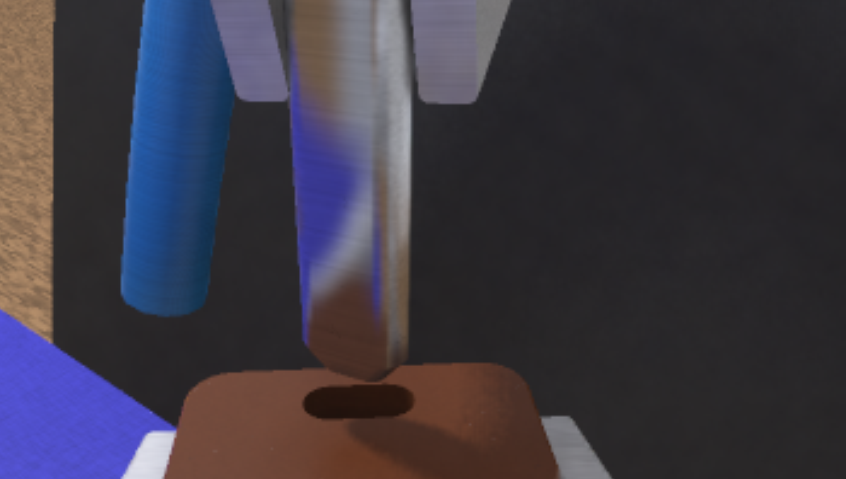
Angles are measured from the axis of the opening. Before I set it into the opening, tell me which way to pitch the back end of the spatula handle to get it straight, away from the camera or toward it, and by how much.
Away from the camera by 3°
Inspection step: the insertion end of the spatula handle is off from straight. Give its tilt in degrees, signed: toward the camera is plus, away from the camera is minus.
-3°
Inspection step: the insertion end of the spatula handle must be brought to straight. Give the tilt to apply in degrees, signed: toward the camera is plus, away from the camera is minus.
3°
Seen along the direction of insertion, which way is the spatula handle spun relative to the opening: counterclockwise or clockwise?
It's spun clockwise.
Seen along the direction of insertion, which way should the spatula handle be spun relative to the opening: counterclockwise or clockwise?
It should be spun counterclockwise.
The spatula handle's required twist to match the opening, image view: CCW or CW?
CCW
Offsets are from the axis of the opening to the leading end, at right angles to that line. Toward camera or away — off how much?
3 mm toward the camera.
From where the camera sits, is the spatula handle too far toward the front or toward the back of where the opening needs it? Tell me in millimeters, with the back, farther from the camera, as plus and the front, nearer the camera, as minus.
-3 mm
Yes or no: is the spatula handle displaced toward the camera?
Yes
